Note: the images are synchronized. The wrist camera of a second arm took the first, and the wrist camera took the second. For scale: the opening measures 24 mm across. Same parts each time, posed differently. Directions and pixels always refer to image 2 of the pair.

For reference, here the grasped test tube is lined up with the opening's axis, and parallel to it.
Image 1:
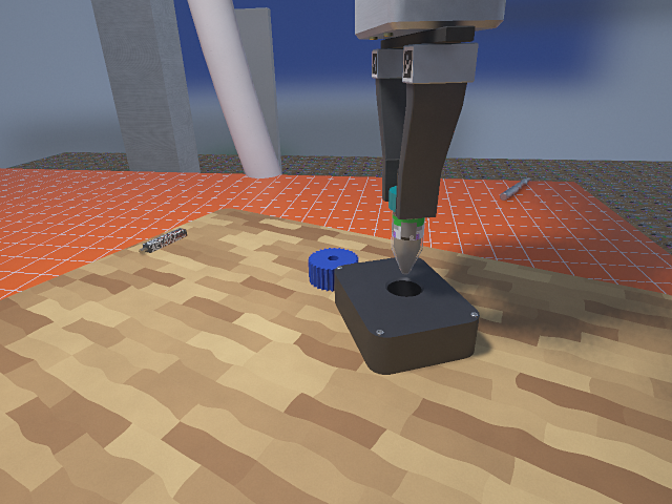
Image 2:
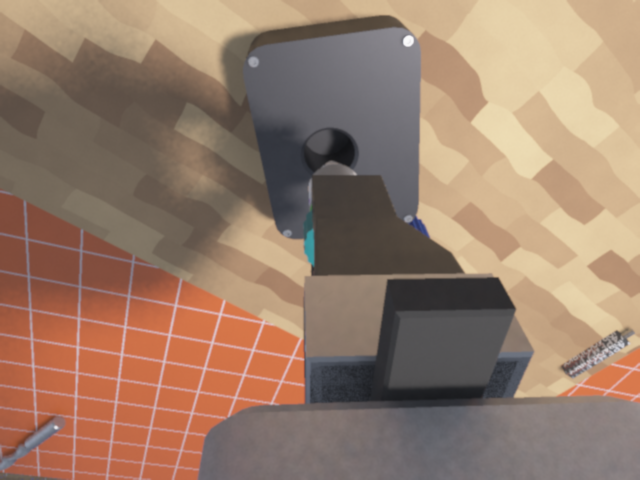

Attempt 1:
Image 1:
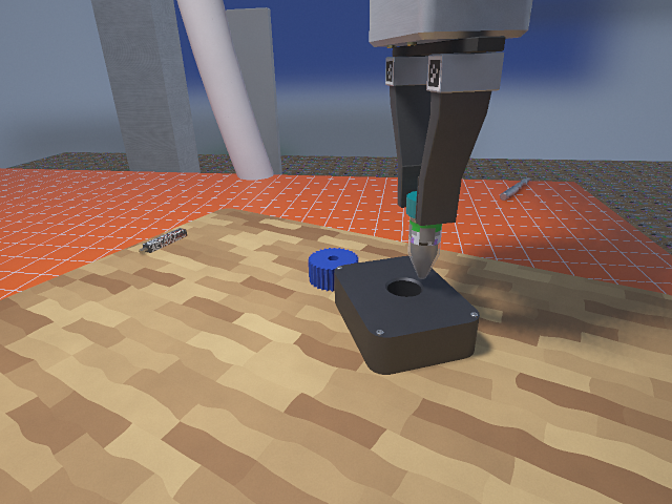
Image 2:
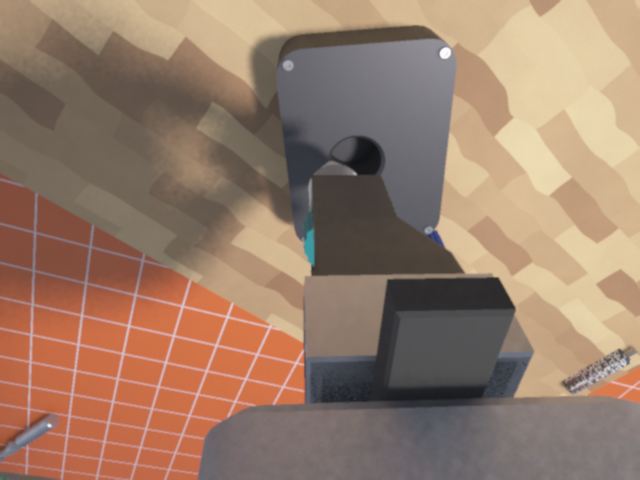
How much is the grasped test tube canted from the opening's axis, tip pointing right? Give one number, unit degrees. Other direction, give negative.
0
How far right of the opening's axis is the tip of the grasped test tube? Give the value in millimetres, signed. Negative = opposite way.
-11
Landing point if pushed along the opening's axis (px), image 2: (330, 159)
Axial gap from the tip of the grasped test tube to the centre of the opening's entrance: 7 mm

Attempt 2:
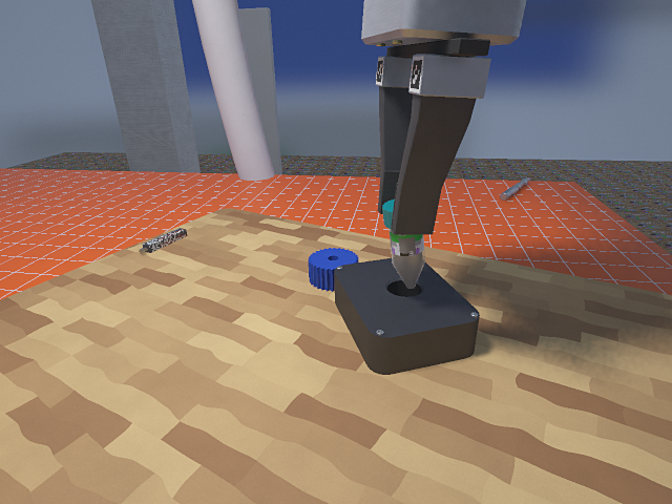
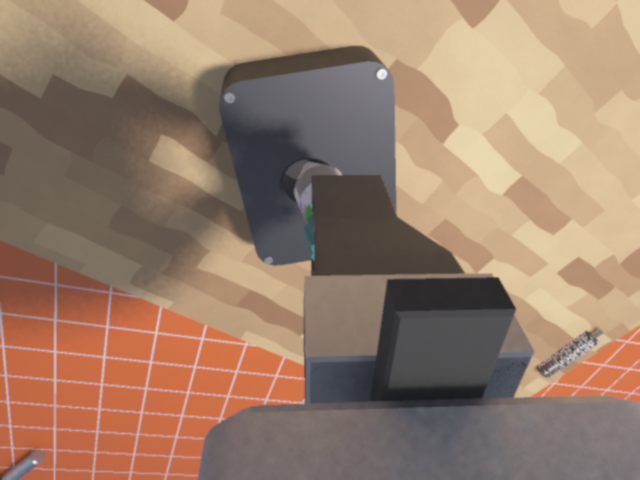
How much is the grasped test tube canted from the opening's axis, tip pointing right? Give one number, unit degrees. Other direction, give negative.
-7
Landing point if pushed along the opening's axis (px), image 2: (307, 160)
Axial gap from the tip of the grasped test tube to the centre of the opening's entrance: 7 mm
